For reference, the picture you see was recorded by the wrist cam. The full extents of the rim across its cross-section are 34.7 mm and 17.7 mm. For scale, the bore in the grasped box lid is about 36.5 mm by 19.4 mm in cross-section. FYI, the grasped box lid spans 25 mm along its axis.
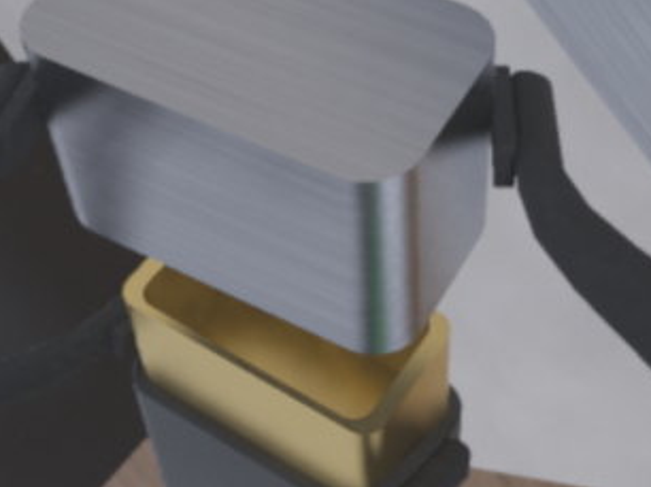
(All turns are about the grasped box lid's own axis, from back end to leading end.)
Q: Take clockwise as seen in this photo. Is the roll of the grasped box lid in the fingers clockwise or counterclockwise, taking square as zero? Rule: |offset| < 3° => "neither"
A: clockwise
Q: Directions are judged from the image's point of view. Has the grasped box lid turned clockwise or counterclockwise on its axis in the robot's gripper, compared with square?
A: clockwise
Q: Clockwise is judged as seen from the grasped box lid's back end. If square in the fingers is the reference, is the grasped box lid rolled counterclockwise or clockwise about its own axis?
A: clockwise
